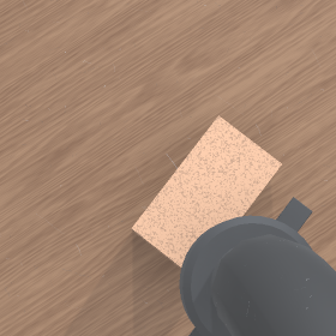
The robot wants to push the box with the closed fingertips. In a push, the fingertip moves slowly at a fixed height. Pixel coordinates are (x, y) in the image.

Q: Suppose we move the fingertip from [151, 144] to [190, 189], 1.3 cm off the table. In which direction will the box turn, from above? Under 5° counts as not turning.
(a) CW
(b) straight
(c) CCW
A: b
